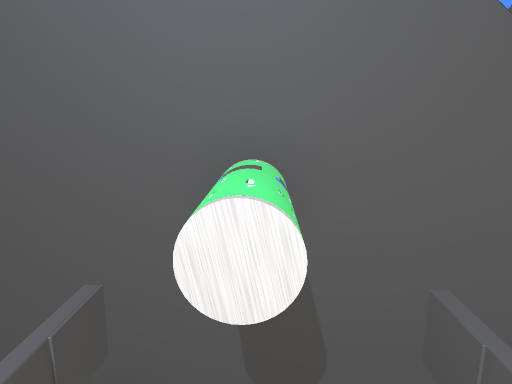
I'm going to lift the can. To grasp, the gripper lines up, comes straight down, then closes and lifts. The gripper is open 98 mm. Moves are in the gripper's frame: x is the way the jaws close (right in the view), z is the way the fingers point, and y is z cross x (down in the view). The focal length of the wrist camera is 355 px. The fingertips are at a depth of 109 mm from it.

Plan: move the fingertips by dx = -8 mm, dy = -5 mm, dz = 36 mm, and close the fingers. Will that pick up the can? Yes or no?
Yes

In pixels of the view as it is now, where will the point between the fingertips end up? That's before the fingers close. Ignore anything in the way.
(245, 261)

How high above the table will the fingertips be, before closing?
130 mm

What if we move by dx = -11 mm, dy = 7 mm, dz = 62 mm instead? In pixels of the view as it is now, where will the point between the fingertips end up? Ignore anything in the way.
(241, 264)

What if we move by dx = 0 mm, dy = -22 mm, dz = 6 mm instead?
(264, 248)

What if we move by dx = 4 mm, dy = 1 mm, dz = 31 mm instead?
(273, 280)

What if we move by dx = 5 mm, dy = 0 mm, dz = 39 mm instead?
(276, 270)
